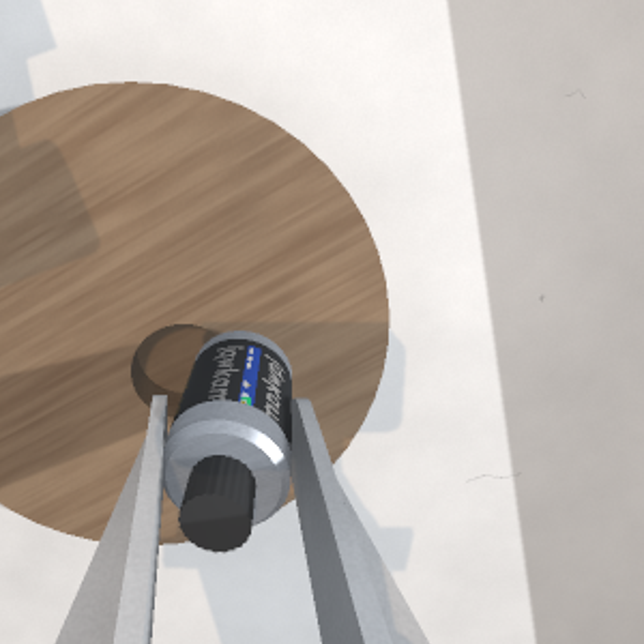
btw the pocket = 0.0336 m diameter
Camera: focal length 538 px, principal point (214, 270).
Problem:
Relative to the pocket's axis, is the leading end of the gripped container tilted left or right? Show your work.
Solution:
Leading end at (242, 372)
50 mm back along its center line: (221, 487)
If it were straight, that would be at (260, 480)
The difference has a component of 38.9 px left
At about 4.56 px/mm, that's 38.9 / 4.56 = 8.5 mm
Its tail end leans asin(8.5 / 50) = 10° that way, so its leading end points right
Answer: right
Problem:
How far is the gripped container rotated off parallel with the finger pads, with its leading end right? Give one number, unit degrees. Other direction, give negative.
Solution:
10
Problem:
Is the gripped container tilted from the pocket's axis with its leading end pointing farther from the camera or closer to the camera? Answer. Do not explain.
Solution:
closer
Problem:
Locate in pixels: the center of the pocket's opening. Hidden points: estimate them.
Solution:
(183, 372)
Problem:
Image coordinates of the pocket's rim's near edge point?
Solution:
(180, 324)
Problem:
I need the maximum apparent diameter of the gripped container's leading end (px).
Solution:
85 px
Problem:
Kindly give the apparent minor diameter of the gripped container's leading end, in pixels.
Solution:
74 px
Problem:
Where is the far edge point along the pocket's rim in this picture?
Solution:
(186, 418)
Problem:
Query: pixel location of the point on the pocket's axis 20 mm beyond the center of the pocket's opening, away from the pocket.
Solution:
(181, 405)
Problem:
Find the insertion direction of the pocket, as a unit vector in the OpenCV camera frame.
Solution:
[-0.03, -0.29, 0.96]
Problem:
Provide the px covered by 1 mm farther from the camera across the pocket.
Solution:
2.8
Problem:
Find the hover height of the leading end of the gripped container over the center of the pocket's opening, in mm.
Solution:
6.4 mm
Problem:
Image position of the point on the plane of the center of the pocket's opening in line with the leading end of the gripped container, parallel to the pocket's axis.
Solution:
(241, 362)
